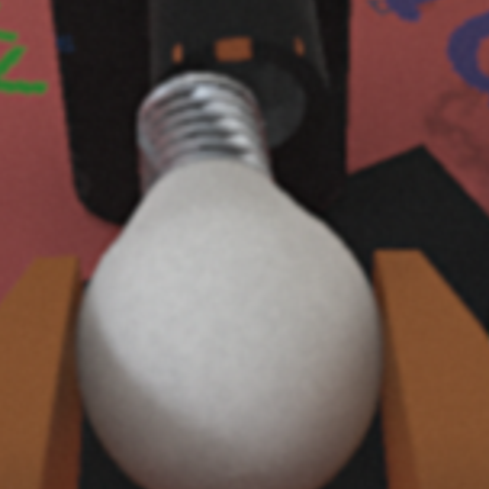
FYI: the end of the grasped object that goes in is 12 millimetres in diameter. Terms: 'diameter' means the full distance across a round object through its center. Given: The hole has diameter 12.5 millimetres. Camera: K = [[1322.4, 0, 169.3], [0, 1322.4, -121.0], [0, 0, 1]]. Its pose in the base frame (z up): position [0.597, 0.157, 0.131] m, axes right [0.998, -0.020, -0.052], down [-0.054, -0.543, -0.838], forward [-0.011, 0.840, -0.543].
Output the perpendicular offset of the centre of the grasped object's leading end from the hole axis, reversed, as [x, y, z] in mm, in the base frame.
[4.1, 0.0, -0.6]
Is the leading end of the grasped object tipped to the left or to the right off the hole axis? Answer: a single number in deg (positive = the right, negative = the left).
-3.0
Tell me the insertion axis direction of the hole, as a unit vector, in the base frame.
[0.00, 1.00, 0.00]
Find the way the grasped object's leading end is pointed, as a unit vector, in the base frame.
[-0.05, 1.00, 0.00]
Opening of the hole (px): (240, 107)
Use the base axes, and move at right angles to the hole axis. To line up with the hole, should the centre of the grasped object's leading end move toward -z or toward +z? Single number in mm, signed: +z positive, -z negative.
-1
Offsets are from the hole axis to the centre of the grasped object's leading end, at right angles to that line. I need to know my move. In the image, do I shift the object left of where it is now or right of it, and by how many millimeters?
Right of it, 4 mm
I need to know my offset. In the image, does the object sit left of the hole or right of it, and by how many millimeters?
Left of it, 4 mm
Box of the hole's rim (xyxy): [177, 59, 304, 154]
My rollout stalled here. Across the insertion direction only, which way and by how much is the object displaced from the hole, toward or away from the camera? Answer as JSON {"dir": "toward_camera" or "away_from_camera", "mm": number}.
{"dir": "toward_camera", "mm": 1}
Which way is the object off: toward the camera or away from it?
Toward the camera, 1 mm.
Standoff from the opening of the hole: 2 mm
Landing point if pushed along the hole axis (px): (198, 105)
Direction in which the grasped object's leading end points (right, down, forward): [-0.07, -0.54, 0.84]
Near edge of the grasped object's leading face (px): (194, 71)
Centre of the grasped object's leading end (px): (198, 116)
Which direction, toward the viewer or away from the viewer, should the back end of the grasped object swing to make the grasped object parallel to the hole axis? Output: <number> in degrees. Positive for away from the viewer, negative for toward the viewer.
0.2
